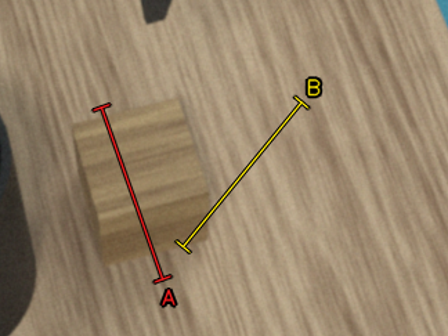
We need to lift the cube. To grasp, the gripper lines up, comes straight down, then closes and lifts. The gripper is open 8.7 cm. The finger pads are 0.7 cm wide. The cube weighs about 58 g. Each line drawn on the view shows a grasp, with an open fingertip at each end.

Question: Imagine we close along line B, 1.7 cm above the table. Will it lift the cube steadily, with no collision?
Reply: No
